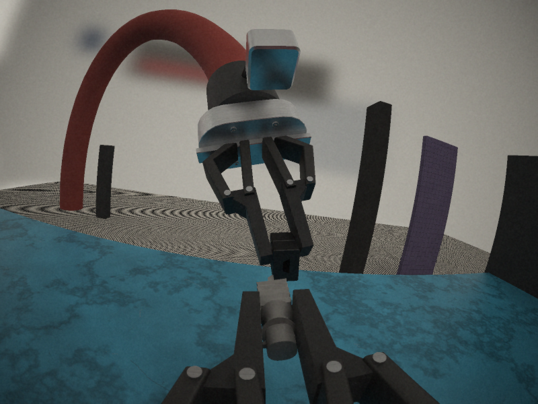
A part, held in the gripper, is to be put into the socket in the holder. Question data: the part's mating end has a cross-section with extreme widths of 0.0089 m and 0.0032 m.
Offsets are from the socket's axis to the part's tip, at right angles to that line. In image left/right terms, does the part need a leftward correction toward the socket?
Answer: No
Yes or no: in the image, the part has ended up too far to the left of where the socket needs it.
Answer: Yes
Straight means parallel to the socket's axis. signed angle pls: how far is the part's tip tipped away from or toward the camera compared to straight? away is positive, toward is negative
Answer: -4°
